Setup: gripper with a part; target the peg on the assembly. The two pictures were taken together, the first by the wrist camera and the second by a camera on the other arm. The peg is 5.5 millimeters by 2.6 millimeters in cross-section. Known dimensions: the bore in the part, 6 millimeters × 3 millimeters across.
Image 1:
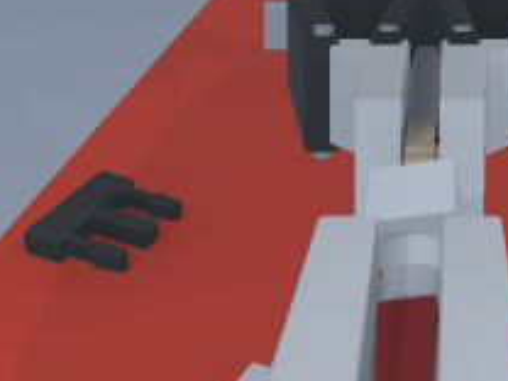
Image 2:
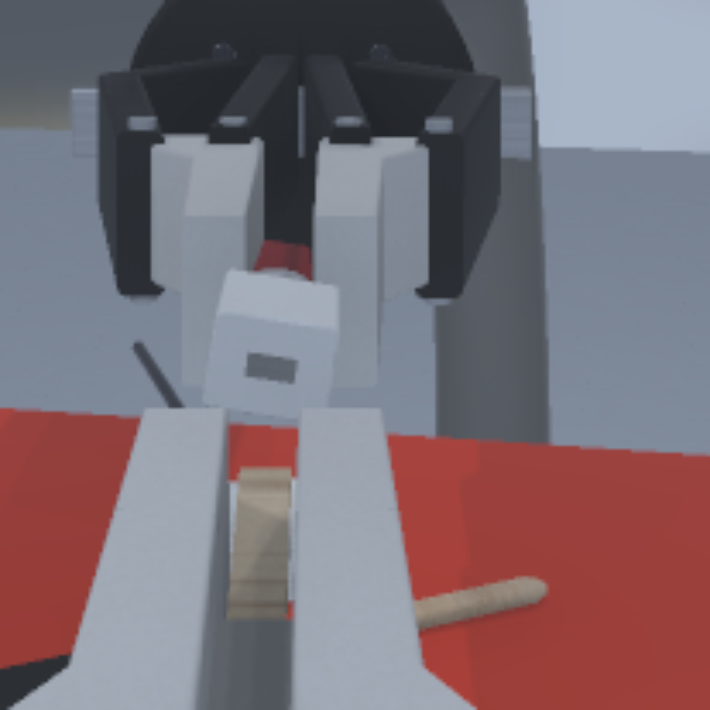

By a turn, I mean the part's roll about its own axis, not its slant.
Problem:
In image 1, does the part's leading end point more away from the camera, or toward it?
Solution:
Away
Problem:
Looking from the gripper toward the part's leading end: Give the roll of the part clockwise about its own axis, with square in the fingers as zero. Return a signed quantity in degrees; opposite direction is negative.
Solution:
-9
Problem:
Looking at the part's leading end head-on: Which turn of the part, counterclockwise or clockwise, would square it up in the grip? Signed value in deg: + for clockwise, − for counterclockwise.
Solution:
-9
